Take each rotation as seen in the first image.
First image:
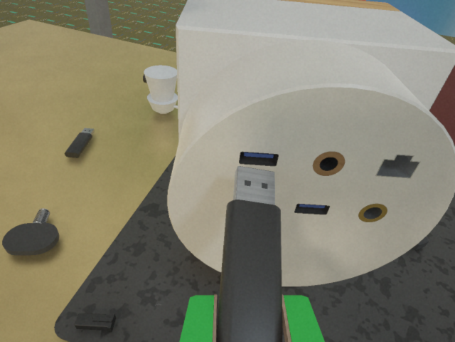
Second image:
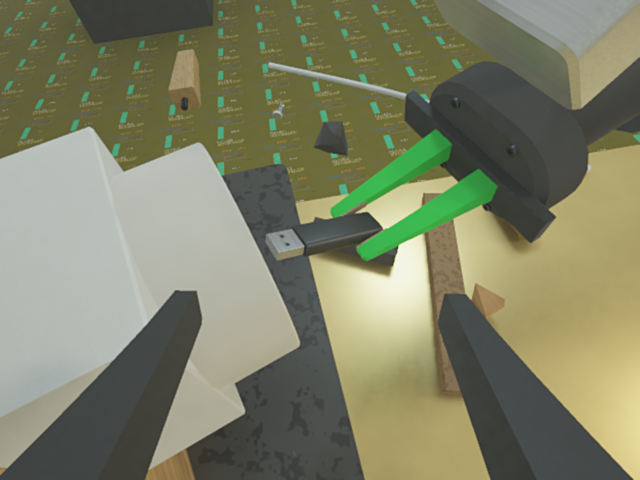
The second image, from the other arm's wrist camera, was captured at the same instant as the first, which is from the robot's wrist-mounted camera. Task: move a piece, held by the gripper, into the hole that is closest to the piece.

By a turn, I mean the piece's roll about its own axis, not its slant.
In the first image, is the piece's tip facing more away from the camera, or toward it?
away

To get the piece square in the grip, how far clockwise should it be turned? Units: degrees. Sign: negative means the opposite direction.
-11
